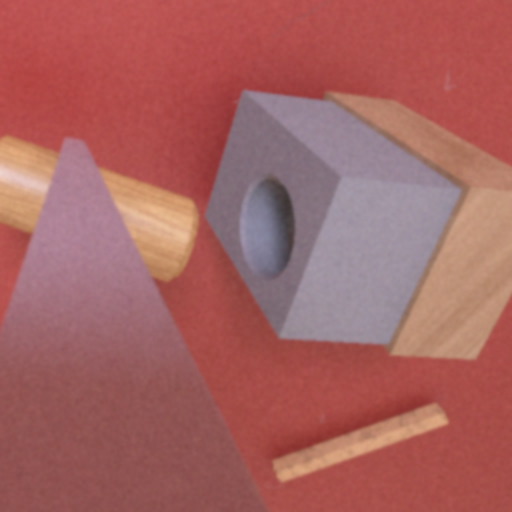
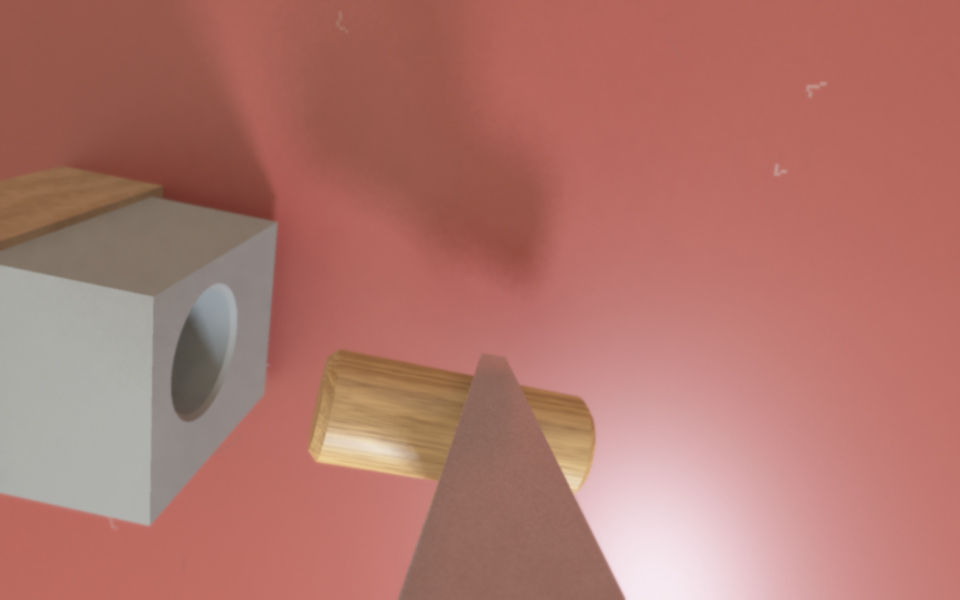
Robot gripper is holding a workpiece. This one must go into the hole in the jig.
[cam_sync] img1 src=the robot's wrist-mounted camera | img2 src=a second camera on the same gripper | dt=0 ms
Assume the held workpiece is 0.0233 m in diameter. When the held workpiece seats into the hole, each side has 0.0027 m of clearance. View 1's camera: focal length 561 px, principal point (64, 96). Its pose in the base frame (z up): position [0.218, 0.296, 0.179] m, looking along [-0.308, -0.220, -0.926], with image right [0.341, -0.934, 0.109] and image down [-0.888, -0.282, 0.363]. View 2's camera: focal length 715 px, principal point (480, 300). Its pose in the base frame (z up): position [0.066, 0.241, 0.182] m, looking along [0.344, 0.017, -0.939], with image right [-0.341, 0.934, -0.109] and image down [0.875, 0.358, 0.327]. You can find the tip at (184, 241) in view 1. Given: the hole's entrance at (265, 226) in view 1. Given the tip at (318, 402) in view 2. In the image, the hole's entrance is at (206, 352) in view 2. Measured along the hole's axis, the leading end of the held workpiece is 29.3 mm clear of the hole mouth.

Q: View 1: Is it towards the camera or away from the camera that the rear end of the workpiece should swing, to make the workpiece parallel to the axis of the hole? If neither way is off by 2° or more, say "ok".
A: towards
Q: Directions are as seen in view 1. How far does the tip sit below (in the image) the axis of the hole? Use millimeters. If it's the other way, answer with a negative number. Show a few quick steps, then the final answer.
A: Tip at (184, 241), hole at (265, 226)
Gap along the axis ≈ 29.3 mm
Pushed straight in, it lands at (282, 249)
Its miss has a component of 22.3 px down in the image
Scale that way ≈ 3.52 px/mm
Offset = 22.3 / 3.52 = 6.3 mm
Answer: 6.3
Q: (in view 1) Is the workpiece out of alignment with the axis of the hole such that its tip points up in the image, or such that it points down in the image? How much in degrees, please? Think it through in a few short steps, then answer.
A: Tip at (184, 241)
50 mm back along its center line: (13, 181)
If it were straight, that would be at (3, 226)
The difference has a component of 46.2 px up in the image
At about 3.79 px/mm, that's 46.2 / 3.79 = 12.2 mm
Its rear end leans asin(12.2 / 50) = 14° that way, so its tip points down in the image
Answer: down, 14°
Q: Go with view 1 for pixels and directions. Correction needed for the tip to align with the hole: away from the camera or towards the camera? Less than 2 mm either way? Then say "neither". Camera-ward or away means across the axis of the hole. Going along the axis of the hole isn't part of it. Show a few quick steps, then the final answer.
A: View 1: tip at (184, 241), hole at (265, 226)
View 2: tip at (318, 402), hole at (206, 352)
Let g be the gap along the axis, d the offset away from view 1's camera, and s the offset downward in view 1
s ≈ 6.4 mm
In view 1 it looks 20.6 mm out along the axis: 0.87 g + 0.5 d - 0.01 s = 20.6
In view 2 it looks 5.4 mm across the axis (down is positive): -0.88 d - 0.48 s = 5.4
Solving: g = 29.3 mm, d = -9.6 mm
Answer: away
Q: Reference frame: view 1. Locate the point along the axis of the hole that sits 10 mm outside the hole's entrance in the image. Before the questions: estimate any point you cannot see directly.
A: (234, 223)
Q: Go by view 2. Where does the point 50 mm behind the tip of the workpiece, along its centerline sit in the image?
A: (543, 443)
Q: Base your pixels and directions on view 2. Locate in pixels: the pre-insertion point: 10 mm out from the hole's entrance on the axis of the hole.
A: (250, 361)
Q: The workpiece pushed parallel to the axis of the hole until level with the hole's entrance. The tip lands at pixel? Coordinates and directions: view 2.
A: (180, 373)
